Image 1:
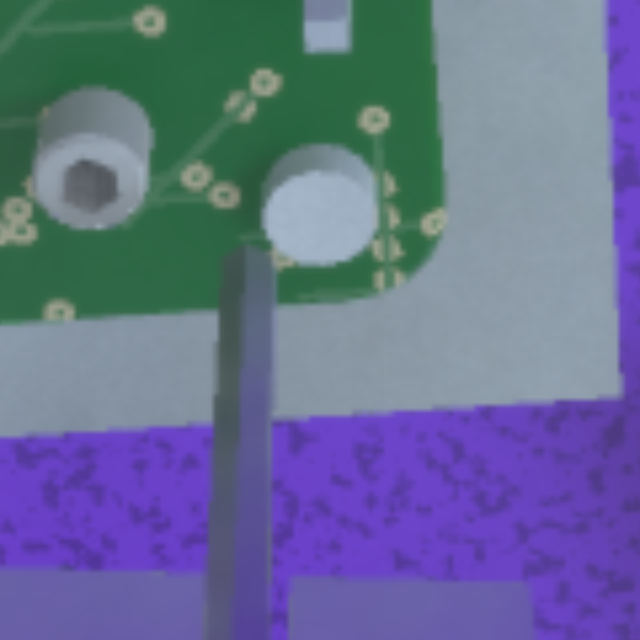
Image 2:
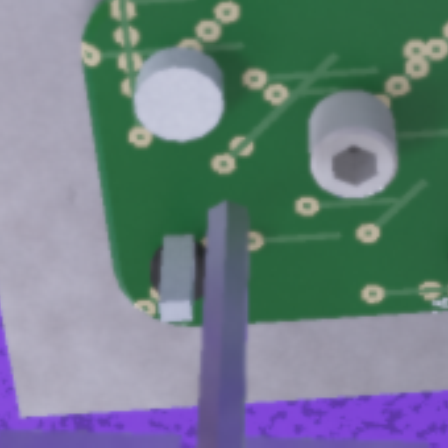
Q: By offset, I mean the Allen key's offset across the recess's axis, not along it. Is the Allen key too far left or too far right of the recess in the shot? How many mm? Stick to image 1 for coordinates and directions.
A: Right, 10 mm
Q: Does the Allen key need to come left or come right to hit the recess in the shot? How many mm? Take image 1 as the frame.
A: Left, 10 mm
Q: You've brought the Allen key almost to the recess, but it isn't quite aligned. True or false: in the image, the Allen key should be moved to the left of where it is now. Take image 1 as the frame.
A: True
